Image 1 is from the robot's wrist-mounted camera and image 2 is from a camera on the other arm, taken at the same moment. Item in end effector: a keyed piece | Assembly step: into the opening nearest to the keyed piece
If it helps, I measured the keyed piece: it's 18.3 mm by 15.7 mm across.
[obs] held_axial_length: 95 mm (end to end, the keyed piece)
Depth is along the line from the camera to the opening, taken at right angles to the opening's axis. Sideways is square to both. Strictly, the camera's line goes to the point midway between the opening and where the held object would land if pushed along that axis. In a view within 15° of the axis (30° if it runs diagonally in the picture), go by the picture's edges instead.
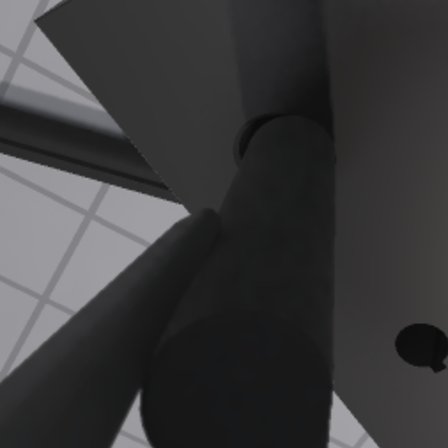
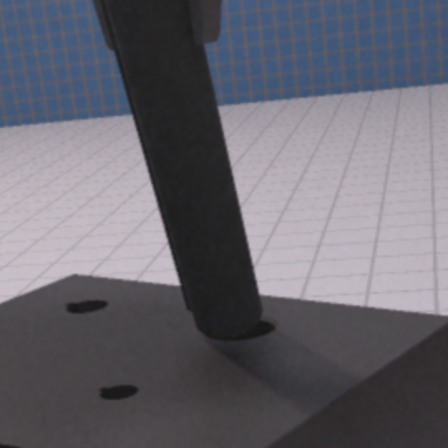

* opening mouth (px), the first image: (280, 155)
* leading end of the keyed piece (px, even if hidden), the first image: (291, 157)
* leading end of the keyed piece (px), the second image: (229, 317)
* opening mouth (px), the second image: (240, 327)
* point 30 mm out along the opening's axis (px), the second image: (226, 198)
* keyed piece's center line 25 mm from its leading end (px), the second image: (206, 226)
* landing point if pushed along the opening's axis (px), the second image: (230, 332)
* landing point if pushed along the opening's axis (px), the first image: (296, 147)
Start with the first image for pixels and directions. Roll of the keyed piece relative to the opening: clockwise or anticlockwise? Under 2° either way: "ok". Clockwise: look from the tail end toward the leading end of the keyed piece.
ok
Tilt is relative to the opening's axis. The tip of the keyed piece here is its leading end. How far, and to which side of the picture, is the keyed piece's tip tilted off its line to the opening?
3° to the left
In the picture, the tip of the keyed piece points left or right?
left
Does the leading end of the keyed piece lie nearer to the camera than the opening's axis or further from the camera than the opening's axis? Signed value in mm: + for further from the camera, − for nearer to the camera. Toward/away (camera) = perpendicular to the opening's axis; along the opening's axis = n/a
-3.0
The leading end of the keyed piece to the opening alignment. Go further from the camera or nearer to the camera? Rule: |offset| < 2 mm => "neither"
further
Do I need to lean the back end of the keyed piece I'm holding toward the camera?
No.
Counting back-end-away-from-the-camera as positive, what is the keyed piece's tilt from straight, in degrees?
-21 degrees
